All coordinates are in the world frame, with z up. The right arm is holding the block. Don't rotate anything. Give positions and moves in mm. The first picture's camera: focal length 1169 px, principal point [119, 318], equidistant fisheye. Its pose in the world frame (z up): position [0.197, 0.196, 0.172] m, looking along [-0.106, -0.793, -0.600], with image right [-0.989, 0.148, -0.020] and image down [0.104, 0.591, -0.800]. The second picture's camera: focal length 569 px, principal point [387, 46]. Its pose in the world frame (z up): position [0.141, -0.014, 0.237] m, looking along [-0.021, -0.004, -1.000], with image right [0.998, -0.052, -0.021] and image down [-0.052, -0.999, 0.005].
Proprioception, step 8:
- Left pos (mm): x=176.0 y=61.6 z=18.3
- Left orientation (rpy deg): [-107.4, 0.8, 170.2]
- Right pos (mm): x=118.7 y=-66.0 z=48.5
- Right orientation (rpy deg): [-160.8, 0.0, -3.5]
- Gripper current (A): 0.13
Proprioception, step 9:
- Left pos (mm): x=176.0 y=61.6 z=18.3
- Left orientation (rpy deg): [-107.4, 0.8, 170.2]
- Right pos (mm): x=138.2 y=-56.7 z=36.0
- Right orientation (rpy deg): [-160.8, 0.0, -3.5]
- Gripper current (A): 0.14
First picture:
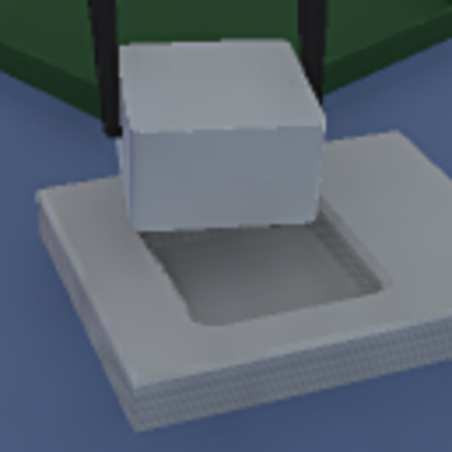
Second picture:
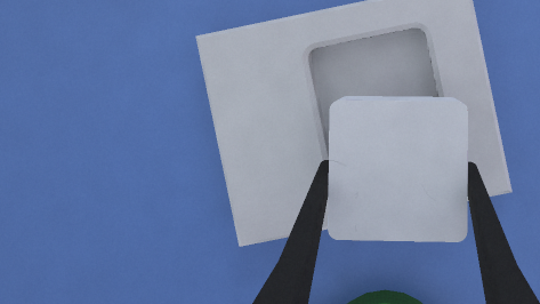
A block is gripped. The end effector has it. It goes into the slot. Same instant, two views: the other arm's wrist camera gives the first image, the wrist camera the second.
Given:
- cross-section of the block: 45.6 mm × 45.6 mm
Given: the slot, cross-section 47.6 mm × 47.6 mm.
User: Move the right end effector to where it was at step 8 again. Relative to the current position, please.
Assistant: x=-19.5 y=-9.3 z=12.5

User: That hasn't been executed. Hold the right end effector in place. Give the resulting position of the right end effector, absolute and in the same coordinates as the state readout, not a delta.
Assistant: x=138.2 y=-56.7 z=36.0

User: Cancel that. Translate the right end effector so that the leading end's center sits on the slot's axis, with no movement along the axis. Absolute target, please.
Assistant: x=130.9 y=-34.6 z=36.0
